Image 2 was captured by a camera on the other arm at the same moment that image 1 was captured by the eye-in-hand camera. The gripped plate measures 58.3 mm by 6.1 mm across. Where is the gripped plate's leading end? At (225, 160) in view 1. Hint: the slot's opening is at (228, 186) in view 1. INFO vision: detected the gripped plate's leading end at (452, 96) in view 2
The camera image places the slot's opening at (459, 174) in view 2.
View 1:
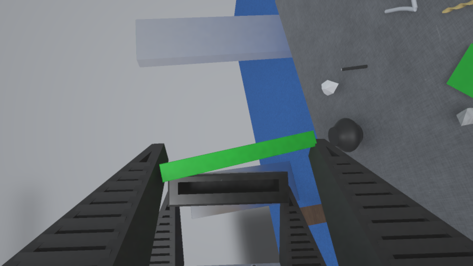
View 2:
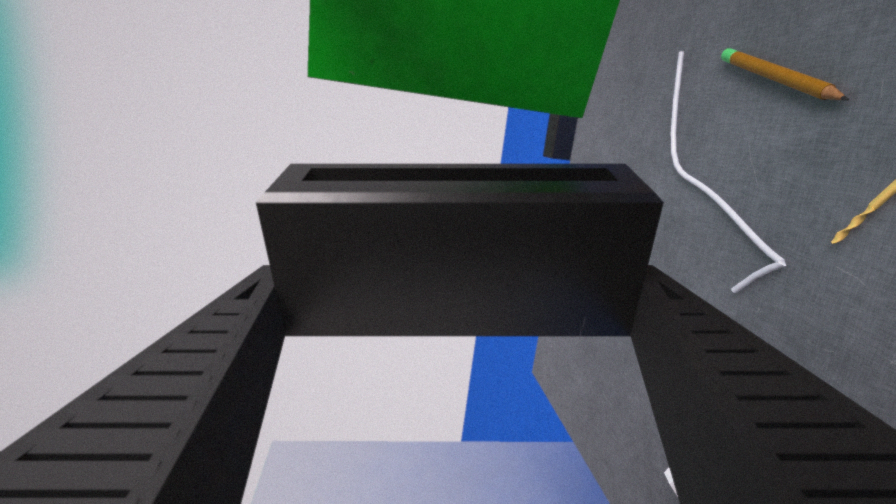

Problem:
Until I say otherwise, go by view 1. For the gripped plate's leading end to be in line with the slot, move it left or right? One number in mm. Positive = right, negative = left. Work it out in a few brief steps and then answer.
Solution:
Leading end at (225, 160), slot at (228, 186)
Gap along the axis ≈ 11.6 mm
Pushed straight in, it lands at (225, 160)
Its miss has a component of 2.8 px left
Scale that way ≈ 1.69 px/mm
Offset = 2.8 / 1.69 = 1.7 mm
Answer: 1.7

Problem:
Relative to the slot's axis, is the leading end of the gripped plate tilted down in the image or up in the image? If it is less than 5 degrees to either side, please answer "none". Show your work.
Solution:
Leading end at (225, 160)
30 mm back along its center line: (235, 157)
If it were straight, that would be at (222, 158)
The difference has a component of 1.4 px up in the image
At about 2.35 px/mm, that's 1.4 / 2.35 = 0.6 mm
Its tail end leans asin(0.6 / 30) = 1° that way, so its leading end points down in the image
Answer: none

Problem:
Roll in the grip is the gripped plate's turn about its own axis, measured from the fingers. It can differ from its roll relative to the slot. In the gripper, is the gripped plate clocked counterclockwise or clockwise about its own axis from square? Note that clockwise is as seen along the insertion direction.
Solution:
Counterclockwise

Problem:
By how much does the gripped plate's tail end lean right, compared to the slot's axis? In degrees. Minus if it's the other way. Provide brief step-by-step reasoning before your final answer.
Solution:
Leading end at (225, 160)
30 mm back along its center line: (235, 157)
If it were straight, that would be at (222, 158)
The difference has a component of 12.6 px right
At about 2.34 px/mm, that's 12.6 / 2.34 = 5.4 mm
Its tail end leans asin(5.4 / 30) = 10° that way, so its leading end points left
Answer: 10

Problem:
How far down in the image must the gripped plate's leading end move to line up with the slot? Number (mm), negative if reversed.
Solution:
15.3

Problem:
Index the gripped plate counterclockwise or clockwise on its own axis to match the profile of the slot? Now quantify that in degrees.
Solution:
11 degrees clockwise

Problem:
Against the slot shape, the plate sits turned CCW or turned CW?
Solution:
CCW
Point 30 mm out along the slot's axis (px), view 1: (227, 192)
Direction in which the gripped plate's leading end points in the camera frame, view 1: [-0.19, 0.15, 0.97]
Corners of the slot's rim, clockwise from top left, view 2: (311, 168), (607, 168), (618, 180), (301, 180)
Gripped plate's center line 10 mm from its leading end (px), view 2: (461, 45)
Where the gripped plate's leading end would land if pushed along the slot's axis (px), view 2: (452, 150)

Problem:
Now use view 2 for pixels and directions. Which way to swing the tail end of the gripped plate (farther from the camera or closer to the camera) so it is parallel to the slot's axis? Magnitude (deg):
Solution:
1 degree closer
